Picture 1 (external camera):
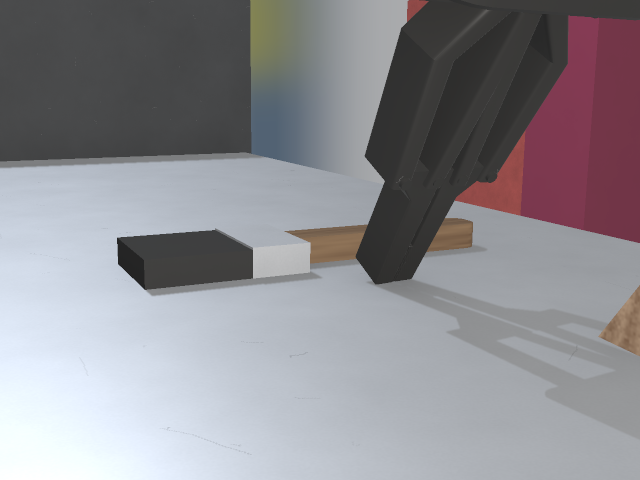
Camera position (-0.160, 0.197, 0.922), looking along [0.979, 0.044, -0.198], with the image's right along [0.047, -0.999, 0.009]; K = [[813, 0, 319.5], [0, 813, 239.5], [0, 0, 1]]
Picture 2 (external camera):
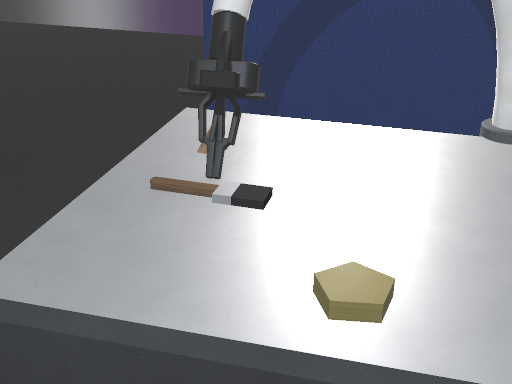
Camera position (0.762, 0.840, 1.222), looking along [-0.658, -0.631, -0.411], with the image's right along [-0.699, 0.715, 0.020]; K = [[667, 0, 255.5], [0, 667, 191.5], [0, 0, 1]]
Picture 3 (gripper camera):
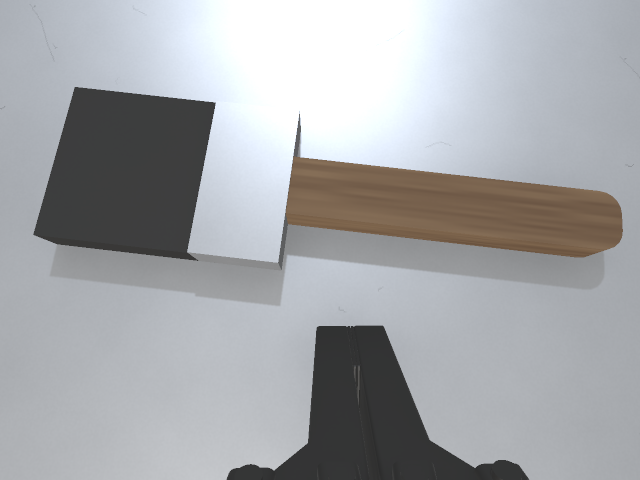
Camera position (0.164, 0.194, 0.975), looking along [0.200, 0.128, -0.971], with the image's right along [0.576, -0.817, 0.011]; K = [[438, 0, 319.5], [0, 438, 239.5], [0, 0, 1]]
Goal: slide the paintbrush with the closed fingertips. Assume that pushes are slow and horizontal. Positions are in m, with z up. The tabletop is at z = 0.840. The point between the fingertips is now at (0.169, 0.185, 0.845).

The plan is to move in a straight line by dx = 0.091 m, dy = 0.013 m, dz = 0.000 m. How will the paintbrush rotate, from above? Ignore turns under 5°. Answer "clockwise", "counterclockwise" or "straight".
counterclockwise

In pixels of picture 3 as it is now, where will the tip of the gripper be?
(471, 98)

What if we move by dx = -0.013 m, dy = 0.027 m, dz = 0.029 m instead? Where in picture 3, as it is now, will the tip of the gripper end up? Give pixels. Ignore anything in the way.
(227, 333)

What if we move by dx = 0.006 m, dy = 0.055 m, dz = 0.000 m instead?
(212, 227)
